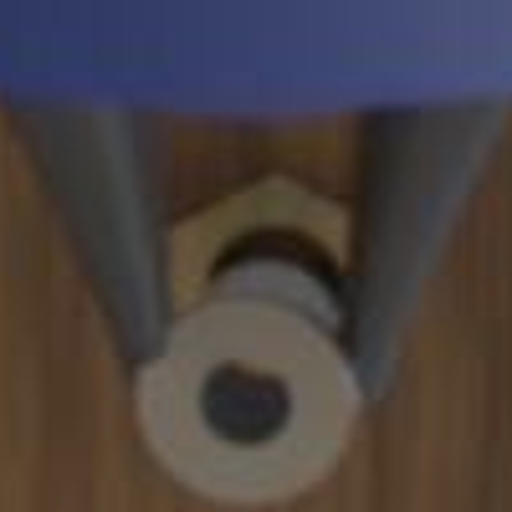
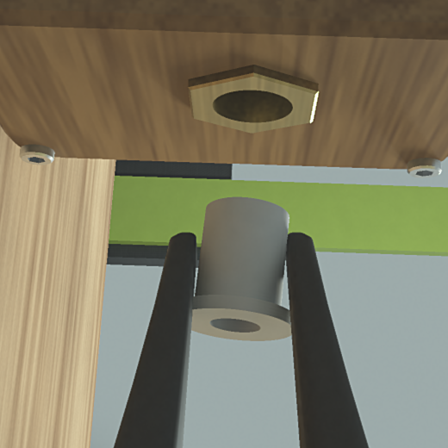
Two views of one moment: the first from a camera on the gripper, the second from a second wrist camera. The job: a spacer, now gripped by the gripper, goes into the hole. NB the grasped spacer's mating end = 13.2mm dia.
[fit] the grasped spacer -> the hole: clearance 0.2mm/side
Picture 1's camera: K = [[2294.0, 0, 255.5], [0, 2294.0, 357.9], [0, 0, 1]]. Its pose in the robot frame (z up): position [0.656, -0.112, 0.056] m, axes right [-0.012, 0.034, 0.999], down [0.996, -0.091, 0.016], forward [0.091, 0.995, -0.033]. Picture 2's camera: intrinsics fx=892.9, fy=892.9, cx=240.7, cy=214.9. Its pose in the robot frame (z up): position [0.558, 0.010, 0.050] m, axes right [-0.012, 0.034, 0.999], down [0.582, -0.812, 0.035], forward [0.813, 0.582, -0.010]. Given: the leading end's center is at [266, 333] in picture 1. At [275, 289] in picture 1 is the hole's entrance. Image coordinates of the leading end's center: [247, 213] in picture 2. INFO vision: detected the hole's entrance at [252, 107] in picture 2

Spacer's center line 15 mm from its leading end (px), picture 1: [248, 390]
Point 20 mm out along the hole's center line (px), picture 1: [269, 373]
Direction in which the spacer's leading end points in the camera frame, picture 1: [0.10, -0.33, 0.94]
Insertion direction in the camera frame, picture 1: [0.04, -0.41, 0.91]
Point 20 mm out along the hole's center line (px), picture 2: [248, 221]
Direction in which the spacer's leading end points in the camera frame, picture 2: [0.10, -0.92, 0.37]
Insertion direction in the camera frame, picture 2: [0.04, -0.96, 0.29]
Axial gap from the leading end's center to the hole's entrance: 2.0 cm
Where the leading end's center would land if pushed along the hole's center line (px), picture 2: [251, 97]
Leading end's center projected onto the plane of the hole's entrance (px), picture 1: [273, 251]

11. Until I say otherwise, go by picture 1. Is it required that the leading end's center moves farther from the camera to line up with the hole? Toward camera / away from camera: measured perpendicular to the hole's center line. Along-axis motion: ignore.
Yes

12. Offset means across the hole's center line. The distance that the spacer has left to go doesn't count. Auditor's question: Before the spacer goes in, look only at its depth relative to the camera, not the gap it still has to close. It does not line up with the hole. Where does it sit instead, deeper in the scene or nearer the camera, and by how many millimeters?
Nearer the camera, 4 mm

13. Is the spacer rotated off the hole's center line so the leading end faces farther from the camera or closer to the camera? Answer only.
Farther

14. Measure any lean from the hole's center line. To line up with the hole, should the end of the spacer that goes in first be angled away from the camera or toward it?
toward

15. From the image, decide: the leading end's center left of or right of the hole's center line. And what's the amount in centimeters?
0.0 cm

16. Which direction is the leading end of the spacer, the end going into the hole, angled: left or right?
right

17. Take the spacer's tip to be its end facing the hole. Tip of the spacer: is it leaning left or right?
Right.

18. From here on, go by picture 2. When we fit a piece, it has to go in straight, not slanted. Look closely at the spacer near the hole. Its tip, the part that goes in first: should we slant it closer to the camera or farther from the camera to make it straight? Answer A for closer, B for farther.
A

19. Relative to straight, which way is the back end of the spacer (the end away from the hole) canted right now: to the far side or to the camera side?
Camera side

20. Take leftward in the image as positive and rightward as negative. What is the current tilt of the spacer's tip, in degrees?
-4°

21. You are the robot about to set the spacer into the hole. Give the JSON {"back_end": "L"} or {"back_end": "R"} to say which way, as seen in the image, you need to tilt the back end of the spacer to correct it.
{"back_end": "R"}

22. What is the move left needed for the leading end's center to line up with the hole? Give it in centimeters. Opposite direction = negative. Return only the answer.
0.0
